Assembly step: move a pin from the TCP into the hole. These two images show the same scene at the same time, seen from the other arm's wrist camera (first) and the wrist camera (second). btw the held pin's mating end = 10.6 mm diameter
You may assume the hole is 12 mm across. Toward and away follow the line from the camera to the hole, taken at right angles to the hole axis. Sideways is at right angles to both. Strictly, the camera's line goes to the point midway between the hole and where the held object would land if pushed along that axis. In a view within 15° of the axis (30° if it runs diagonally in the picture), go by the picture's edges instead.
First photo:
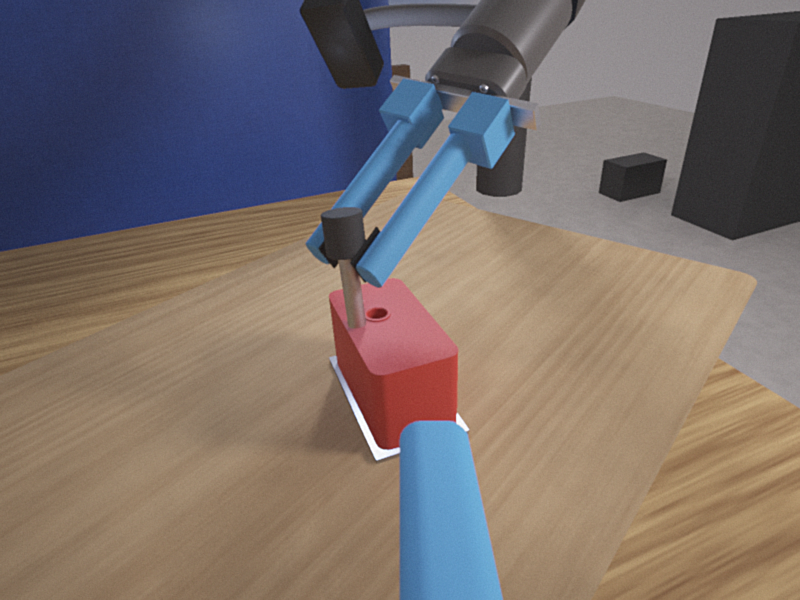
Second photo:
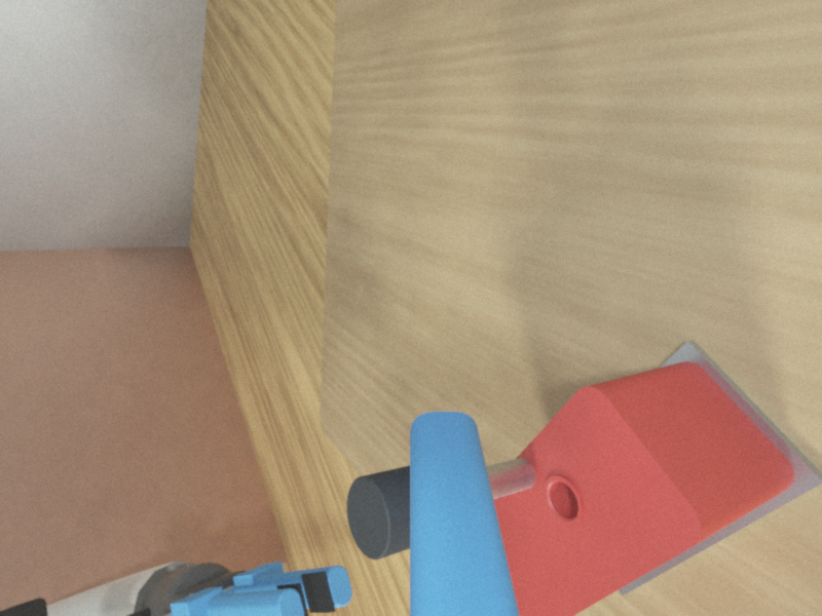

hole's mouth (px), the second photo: [562, 500]
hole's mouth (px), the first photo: [377, 313]
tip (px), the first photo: [357, 324]
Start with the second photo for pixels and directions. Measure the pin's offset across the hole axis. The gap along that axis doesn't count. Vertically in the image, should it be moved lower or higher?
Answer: Lower
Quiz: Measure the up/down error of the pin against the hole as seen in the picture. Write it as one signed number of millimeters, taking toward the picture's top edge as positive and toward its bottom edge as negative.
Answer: +12.4 mm
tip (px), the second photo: [524, 473]
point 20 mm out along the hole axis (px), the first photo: [374, 283]
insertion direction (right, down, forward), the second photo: [0.84, -0.09, 0.53]
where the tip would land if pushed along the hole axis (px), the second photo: [525, 472]
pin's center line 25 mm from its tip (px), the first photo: [351, 284]
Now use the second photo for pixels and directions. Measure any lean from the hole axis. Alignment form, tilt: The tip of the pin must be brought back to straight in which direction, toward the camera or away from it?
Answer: The tip must be brought back 7° toward the camera.
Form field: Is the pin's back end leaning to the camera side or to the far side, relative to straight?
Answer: The back end leans 7° to the camera side.
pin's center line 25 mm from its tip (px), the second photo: [473, 487]
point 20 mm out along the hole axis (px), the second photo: [517, 519]
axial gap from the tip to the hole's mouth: 0.8 mm
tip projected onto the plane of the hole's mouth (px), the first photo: [357, 325]
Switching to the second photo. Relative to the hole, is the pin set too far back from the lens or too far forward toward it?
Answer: Too far back from the lens, 11.2 mm.
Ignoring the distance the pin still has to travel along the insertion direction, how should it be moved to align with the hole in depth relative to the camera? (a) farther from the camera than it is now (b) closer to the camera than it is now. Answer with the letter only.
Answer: b
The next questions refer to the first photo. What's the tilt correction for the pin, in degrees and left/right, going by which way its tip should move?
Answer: 2° left
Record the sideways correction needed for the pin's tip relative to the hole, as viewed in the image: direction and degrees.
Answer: Left, 2°
